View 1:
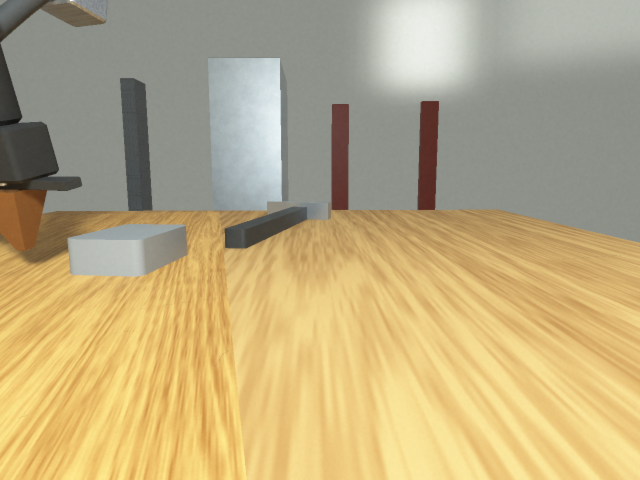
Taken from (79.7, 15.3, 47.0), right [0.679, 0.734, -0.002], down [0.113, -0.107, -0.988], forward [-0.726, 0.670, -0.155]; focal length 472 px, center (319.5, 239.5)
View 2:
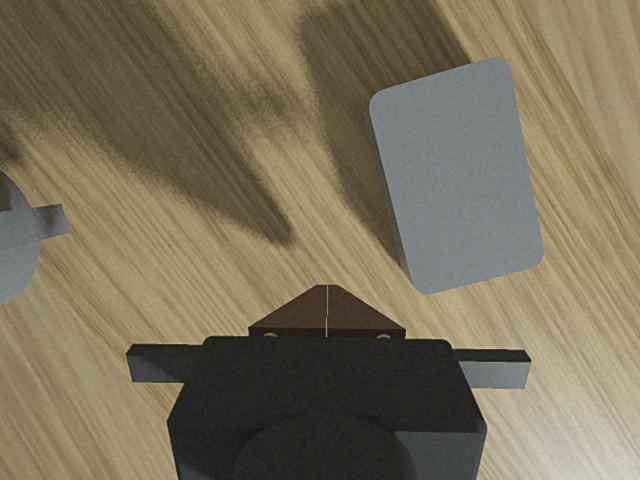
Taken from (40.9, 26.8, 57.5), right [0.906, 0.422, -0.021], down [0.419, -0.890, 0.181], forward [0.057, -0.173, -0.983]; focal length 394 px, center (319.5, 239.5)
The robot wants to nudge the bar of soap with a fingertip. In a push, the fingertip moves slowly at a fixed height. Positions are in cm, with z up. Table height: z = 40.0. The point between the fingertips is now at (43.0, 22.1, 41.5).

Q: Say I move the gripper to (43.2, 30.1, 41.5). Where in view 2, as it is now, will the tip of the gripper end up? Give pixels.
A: (418, 115)

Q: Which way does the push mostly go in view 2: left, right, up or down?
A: up

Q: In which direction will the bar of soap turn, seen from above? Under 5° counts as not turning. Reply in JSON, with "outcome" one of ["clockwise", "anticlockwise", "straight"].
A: {"outcome": "clockwise"}

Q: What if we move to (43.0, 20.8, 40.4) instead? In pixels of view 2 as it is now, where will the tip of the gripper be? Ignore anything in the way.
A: (314, 310)
